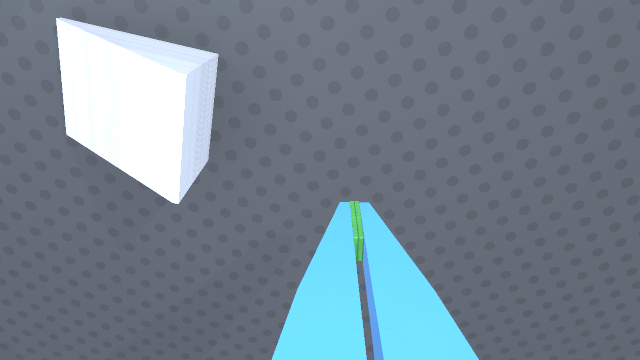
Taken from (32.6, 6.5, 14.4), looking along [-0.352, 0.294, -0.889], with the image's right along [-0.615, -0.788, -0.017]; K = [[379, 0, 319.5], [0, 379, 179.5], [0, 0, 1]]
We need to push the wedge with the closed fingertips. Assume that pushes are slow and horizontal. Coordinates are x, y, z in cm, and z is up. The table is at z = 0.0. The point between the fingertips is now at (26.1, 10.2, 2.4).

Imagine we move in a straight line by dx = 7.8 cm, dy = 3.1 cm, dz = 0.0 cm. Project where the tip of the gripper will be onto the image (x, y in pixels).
(134, 96)

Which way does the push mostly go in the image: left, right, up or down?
left

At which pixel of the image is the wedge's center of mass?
(148, 108)

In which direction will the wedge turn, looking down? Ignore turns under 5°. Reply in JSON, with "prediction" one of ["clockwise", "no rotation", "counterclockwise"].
{"prediction": "counterclockwise"}
